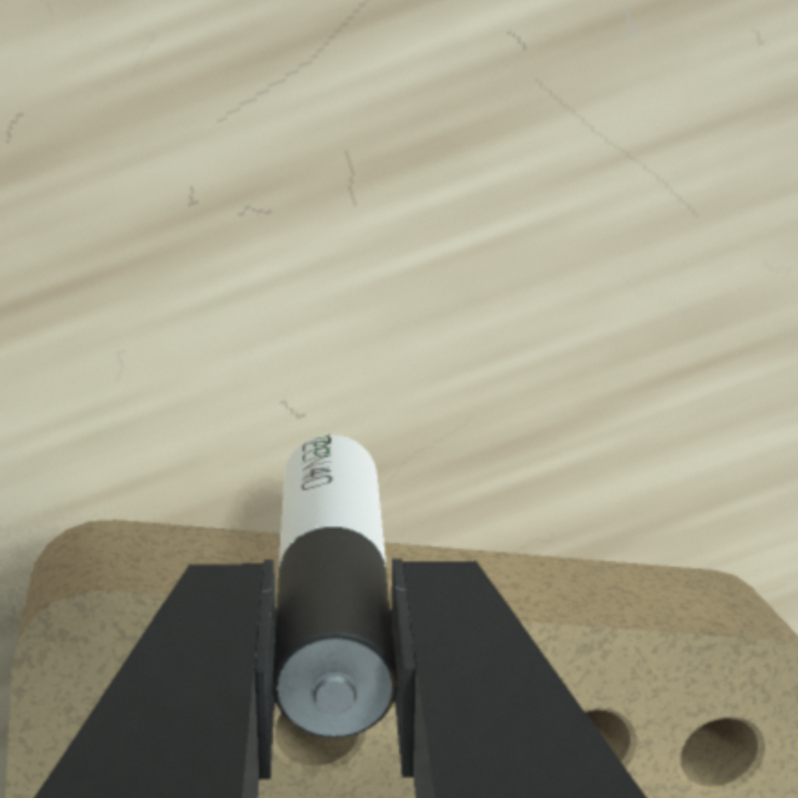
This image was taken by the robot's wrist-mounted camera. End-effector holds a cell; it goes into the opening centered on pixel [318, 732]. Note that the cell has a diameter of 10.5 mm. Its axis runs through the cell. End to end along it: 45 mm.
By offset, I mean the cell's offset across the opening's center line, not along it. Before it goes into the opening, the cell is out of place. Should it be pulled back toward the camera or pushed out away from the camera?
Pushed out
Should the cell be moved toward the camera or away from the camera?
away from the camera
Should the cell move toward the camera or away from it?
away
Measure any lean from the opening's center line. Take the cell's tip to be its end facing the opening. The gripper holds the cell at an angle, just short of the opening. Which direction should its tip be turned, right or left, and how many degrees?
Left, 7 degrees
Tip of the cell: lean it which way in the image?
Left
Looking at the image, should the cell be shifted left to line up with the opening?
Yes
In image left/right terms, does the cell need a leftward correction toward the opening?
Yes
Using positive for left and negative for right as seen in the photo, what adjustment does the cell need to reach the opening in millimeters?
+9.2 mm
